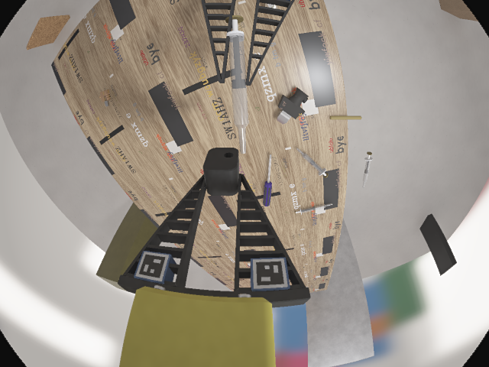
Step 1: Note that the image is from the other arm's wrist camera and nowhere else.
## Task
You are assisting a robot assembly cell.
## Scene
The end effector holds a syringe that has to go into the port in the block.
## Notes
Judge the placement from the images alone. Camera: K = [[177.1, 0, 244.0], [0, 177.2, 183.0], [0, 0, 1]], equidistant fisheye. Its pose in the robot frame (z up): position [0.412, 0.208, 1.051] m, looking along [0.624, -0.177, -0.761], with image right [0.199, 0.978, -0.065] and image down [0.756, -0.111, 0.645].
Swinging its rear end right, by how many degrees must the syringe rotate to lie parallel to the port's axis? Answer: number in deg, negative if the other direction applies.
+3
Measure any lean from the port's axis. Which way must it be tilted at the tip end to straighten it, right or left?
left
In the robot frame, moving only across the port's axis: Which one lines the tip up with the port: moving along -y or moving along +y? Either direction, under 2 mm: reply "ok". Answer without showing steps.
-y
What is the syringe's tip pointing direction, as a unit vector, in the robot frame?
[0.97, -0.12, 0.23]
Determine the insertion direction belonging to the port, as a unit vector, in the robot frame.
[0.98, -0.20, 0.02]
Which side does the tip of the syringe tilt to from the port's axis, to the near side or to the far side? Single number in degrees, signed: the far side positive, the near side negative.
-13
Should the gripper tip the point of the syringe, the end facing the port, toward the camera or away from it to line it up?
Away from it
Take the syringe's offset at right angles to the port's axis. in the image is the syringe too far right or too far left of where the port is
too far right
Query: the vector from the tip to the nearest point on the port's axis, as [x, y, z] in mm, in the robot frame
[-2.2, -10.8, 1.2]
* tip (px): (243, 152)
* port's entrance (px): (228, 155)
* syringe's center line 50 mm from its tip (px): (238, 85)
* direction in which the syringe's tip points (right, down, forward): [0.06, 0.89, 0.45]
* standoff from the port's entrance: 2 mm
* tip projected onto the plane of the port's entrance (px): (243, 154)
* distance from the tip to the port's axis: 11 mm
